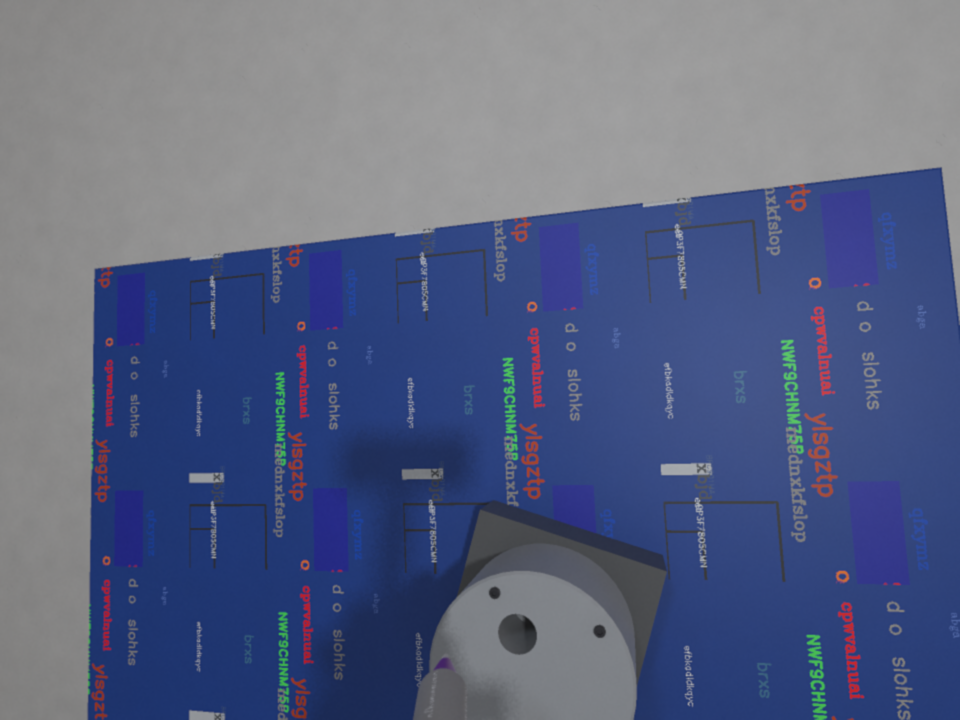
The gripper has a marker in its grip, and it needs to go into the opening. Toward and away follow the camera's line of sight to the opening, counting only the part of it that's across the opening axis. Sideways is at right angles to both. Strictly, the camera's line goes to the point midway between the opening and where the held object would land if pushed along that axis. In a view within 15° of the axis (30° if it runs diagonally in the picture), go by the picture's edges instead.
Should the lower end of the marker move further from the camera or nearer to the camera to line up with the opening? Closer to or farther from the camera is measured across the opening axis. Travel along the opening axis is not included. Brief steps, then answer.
Leading end at x=446, y=655, opening at x=517, y=634
Gap along the axis ≈ 82.6 mm
Pushed straight in, it lands at x=495, y=586
Its miss has a component of 26.4 px nearer to the camera
Scale that way ≈ 2.02 px/mm
Offset = 26.4 / 2.02 = 13.1 mm
=> further
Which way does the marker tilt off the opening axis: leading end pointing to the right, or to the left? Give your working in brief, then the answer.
Leading end at x=446, y=655
30 mm back along its center line: x=442, y=696
If it were straight, that would be at x=417, y=695
The difference has a component of 22.1 px to the right
At about 3.39 px/mm, that's 22.1 / 3.39 = 6.5 mm
Its rear end leans asin(6.5 / 30) = 13° that way, so its leading end points to the left
=> left
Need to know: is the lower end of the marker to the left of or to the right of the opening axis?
left
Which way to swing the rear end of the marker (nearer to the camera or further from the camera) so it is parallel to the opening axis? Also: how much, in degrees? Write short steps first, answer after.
Leading end at x=446, y=655
30 mm back along its center line: x=442, y=696
If it were straight, that would be at x=417, y=695
The difference has a component of 13.3 px nearer to the camera
At about 3.19 px/mm, that's 13.3 / 3.19 = 4.2 mm
Its rear end leans asin(4.2 / 30) = 8° that way, so its leading end points further from the camera
=> further, 8°
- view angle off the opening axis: 23°
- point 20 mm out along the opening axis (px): x=509, y=650
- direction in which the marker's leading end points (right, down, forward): [-0.02, 0.09, 1.00]
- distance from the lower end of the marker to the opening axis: 23.9 mm
